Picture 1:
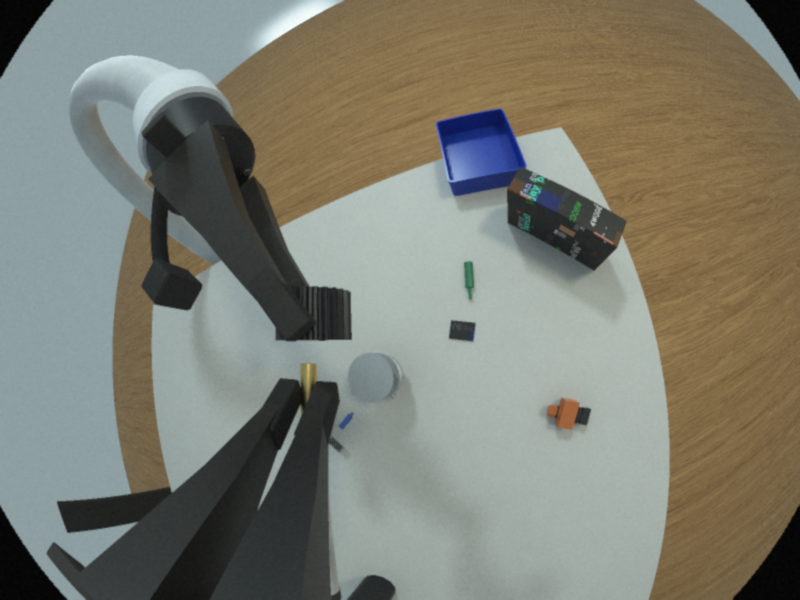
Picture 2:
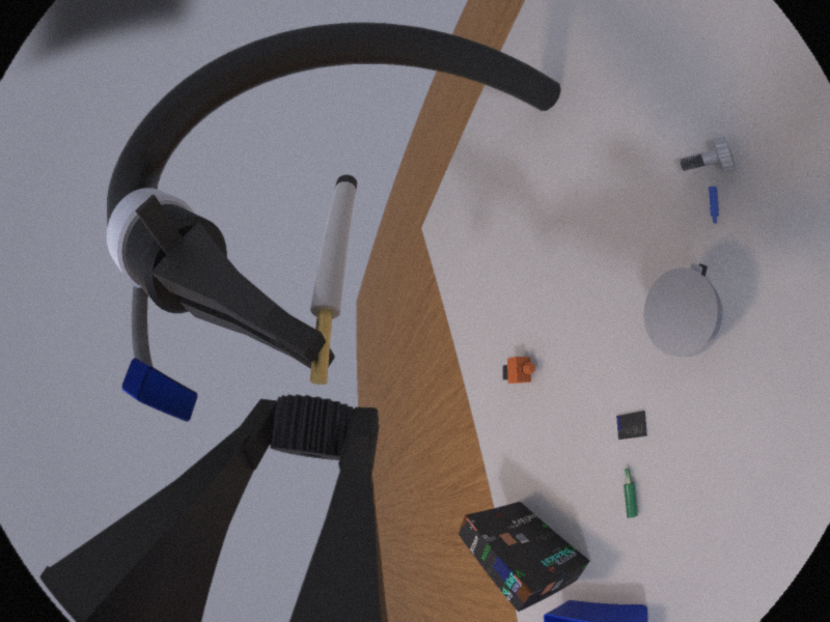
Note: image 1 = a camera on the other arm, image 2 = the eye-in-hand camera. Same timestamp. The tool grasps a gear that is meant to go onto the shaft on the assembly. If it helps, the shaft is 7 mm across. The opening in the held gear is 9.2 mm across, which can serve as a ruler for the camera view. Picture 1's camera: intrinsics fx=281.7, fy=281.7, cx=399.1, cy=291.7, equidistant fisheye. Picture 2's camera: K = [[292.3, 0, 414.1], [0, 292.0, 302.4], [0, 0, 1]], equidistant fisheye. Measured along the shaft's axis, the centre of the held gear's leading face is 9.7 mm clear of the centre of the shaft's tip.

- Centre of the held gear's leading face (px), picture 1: x=313, y=340
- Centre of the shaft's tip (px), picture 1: x=308, y=363
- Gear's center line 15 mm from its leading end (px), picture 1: x=313, y=304
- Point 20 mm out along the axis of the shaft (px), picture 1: x=310, y=315
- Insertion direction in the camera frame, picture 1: [0.00, 0.98, -0.21]
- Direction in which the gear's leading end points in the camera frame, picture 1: [0.04, 0.99, -0.16]
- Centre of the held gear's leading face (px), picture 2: x=316, y=406
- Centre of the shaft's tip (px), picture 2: x=318, y=382
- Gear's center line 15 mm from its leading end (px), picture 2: x=312, y=443
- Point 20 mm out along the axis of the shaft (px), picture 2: x=315, y=431
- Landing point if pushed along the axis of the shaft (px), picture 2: x=317, y=383
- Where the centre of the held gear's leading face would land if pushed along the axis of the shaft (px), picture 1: x=313, y=363
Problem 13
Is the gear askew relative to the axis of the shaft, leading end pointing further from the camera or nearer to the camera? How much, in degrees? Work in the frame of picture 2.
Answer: Further, 1°
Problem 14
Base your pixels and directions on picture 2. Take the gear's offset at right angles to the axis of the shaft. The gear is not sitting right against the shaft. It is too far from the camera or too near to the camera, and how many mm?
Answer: Too far from the camera, by 2 mm.
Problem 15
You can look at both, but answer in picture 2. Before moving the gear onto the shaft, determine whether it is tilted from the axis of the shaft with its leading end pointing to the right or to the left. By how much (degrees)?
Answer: Right, 4°
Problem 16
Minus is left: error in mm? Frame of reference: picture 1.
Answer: 2 mm
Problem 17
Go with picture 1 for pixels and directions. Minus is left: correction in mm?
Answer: -2 mm
